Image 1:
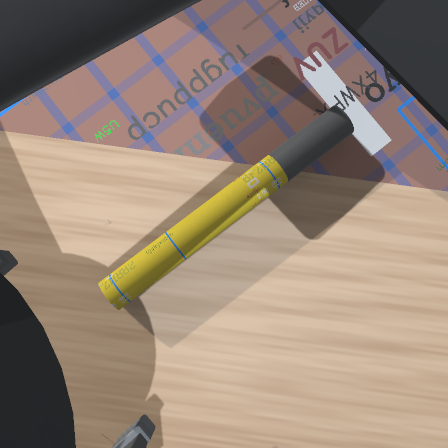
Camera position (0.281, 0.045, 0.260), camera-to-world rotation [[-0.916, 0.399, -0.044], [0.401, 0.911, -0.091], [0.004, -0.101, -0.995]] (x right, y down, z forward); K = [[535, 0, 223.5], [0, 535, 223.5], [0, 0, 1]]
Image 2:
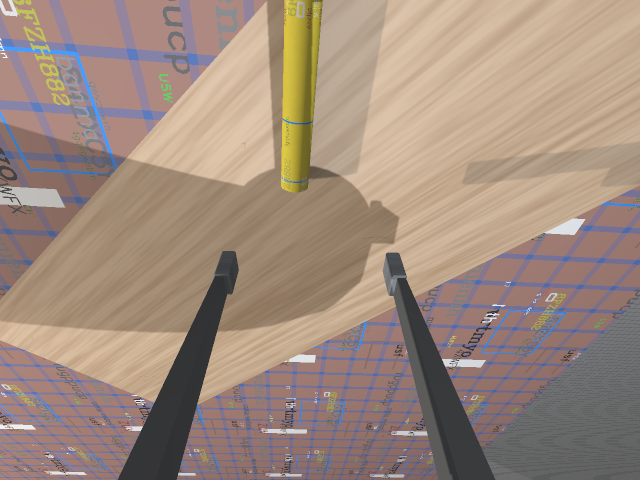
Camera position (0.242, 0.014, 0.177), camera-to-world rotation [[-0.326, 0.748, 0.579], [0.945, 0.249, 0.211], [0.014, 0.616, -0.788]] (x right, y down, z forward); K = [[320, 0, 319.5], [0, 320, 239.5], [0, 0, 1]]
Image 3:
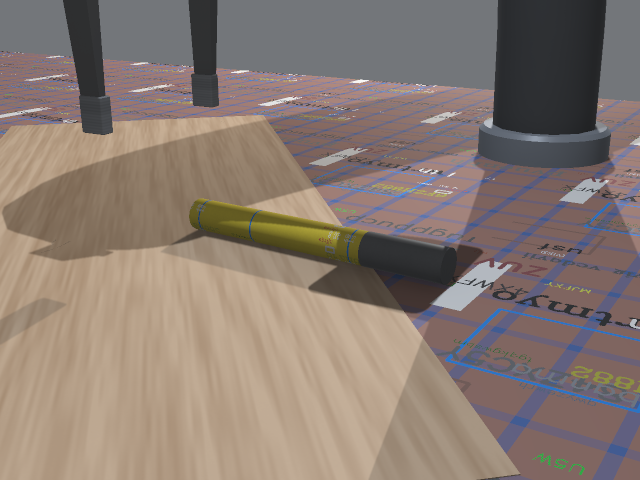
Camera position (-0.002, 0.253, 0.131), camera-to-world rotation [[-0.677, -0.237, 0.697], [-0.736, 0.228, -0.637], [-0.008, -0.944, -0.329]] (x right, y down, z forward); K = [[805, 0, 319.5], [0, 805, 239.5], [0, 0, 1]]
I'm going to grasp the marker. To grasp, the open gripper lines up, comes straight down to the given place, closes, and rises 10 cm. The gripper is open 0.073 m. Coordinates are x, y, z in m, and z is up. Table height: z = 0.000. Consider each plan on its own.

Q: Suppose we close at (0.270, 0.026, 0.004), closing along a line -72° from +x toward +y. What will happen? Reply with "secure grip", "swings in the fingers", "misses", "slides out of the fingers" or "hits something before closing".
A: secure grip

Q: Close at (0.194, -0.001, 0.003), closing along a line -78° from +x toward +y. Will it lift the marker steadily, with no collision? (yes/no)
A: yes
